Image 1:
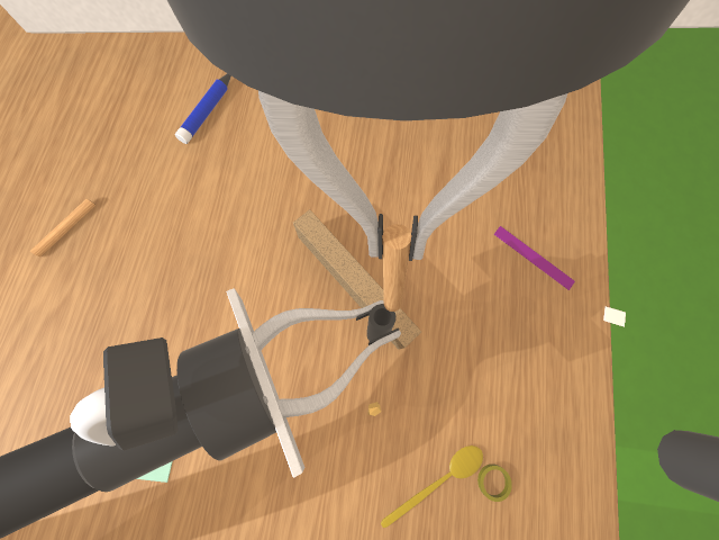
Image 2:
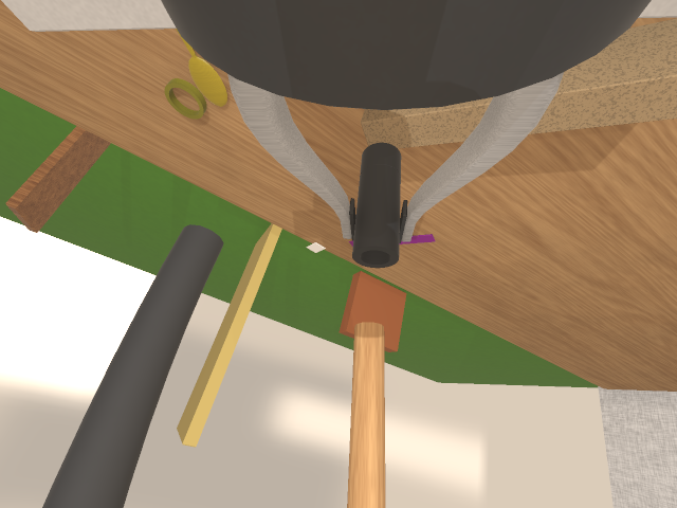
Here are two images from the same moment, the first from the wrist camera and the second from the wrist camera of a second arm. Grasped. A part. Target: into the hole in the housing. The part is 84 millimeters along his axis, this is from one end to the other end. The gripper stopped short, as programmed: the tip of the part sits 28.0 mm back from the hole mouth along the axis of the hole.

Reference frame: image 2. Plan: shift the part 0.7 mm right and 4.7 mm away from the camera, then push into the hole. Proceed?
No. That move goes the wrong way. Swing the part's back end 2.5° left and 4.1° away from the camera, pivoting on its leading end. Shift the part 0.7 mm right and 4.7 mm towards the camera. Then slide it straight in.
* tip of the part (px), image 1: (392, 303)
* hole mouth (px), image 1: (382, 316)
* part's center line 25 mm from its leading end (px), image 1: (393, 289)
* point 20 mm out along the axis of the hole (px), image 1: (384, 308)
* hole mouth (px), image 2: (375, 257)
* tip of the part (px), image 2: (369, 327)
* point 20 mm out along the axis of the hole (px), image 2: (372, 303)
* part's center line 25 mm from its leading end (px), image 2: (368, 396)
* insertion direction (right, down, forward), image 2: [0.10, -0.89, 0.44]
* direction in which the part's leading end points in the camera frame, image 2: [0.06, -0.86, 0.51]
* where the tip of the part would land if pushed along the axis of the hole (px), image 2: (373, 262)
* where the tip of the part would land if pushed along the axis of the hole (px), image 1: (388, 315)
